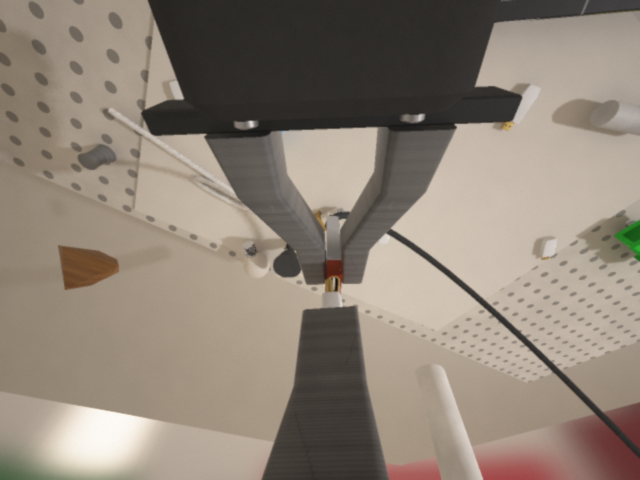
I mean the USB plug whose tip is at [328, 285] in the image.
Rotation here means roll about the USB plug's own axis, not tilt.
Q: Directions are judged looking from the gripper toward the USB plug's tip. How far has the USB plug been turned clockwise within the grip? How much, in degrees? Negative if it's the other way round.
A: 6
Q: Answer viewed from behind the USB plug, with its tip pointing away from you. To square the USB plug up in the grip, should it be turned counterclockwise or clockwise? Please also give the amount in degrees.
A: Counterclockwise, 6 deg
